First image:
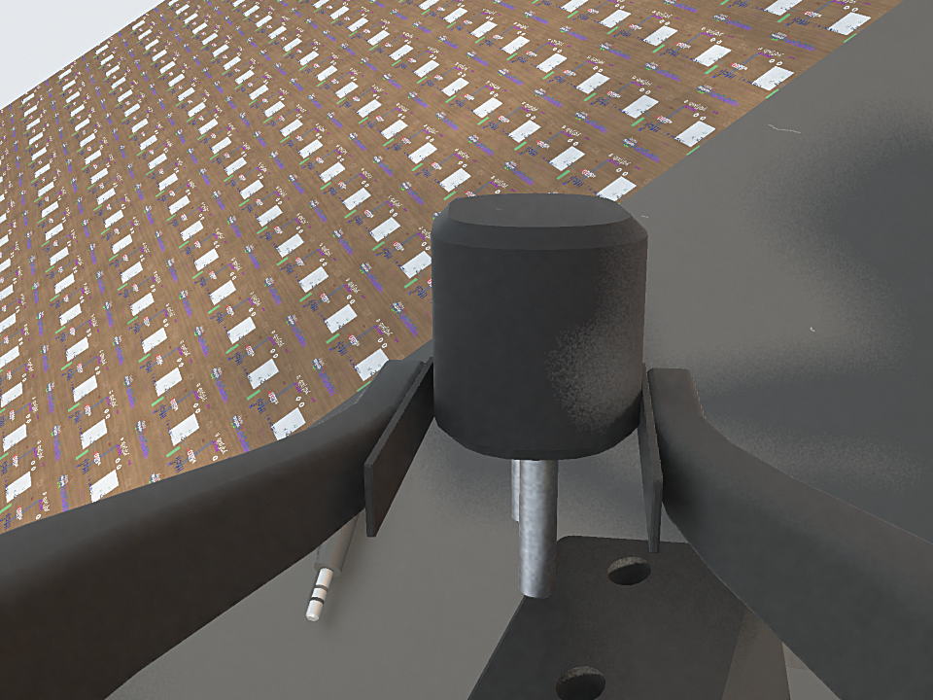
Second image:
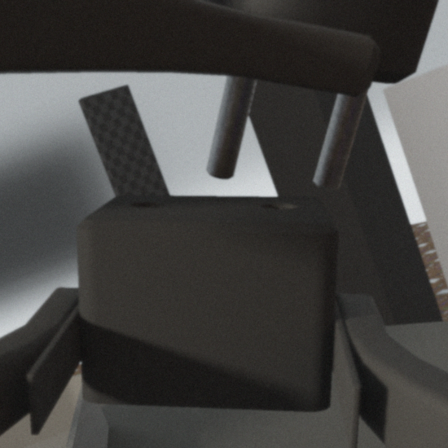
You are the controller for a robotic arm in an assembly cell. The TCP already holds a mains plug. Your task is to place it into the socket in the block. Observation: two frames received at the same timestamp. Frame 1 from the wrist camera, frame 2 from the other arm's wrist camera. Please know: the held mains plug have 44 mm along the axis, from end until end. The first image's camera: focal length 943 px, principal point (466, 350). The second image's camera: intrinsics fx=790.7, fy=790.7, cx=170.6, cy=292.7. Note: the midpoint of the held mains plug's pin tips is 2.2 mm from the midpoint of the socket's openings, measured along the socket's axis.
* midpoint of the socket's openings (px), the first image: (606, 624)
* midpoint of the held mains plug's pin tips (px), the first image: (531, 552)
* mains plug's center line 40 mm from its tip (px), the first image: (535, 241)
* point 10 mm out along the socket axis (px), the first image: (589, 554)
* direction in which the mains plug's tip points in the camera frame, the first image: [0.01, 0.96, 0.28]
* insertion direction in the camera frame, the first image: [0.24, 0.89, 0.39]
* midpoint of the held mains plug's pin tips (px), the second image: (274, 181)
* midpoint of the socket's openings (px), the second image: (212, 205)
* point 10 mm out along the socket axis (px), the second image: (213, 135)
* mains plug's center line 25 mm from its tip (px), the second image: (316, 17)
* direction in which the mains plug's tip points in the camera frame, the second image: [-0.19, 0.89, 0.41]
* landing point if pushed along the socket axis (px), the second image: (273, 195)
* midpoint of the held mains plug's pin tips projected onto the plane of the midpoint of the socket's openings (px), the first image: (535, 566)

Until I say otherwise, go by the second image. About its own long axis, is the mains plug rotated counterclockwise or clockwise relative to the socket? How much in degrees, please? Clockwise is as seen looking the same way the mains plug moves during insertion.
counterclockwise, 26.0°

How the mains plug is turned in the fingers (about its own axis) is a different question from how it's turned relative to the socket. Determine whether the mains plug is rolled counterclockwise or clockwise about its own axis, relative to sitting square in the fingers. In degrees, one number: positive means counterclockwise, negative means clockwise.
7.8

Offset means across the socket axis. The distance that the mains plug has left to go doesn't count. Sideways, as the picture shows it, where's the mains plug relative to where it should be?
Too far right

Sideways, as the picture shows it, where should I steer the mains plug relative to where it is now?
Further left

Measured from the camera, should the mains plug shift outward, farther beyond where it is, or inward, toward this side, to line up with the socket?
Inward

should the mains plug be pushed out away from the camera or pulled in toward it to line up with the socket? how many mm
pulled in toward the camera, 12 mm

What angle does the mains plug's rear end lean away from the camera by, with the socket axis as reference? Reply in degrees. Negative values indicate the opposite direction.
-9.4

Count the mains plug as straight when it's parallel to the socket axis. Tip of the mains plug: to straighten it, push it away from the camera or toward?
Toward

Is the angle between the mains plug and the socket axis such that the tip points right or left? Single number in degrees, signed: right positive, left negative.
-12.4
